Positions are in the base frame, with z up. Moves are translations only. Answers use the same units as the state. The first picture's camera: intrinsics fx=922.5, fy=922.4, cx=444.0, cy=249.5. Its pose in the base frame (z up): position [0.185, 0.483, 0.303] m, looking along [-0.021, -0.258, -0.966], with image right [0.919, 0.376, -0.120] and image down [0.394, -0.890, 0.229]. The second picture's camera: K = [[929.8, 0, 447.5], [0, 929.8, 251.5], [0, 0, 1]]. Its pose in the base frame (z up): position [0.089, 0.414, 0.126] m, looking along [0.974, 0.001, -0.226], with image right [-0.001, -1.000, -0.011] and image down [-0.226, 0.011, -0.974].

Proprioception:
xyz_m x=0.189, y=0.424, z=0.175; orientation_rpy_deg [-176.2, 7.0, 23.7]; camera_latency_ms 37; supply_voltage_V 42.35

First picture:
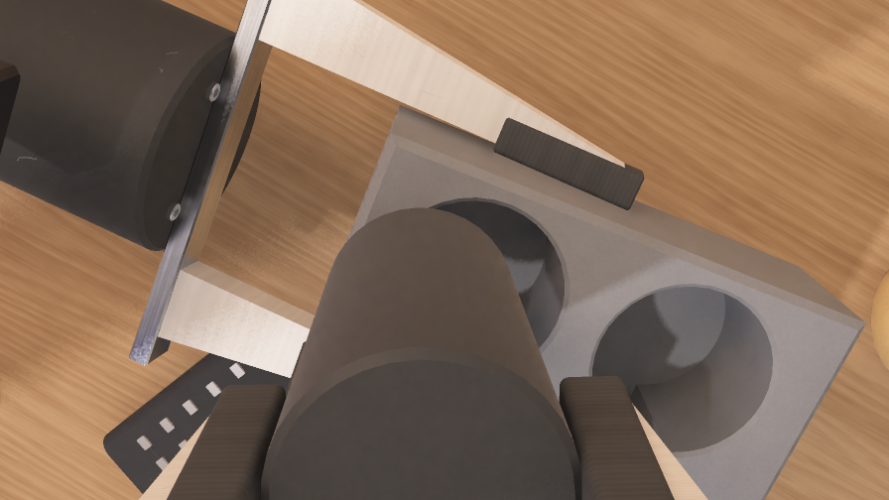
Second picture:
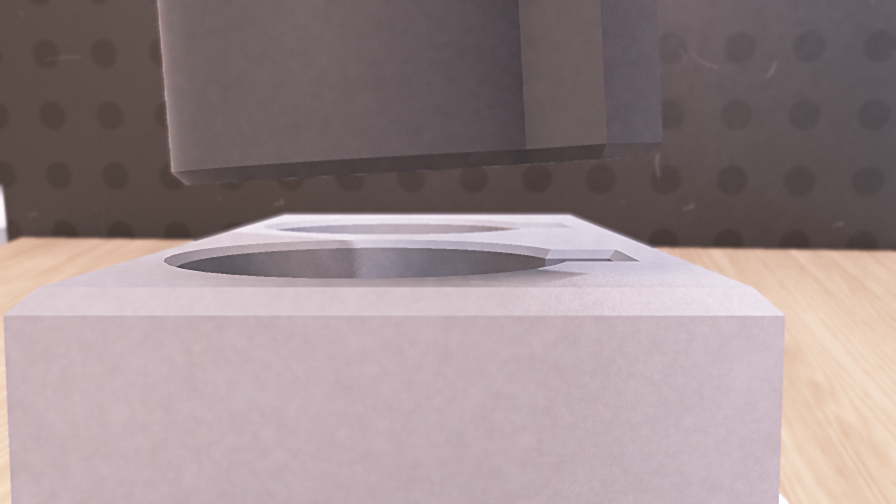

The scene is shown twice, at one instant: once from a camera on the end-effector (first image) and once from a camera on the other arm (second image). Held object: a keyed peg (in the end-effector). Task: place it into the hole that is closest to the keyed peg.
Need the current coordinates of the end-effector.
x=0.189, y=0.424, z=0.175

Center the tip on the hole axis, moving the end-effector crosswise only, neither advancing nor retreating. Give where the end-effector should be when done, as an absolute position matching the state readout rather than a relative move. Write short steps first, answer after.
Now at x=0.189, y=0.424, z=0.175
Move by x=0.011, y=0.003, z=-0.002
x: 0.189 + 0.011 = 0.200
y: 0.424 + 0.003 = 0.427
z: 0.175 - 0.002 = 0.173
Answer: x=0.200, y=0.427, z=0.173

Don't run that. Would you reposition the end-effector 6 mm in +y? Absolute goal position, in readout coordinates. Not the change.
x=0.189, y=0.430, z=0.175
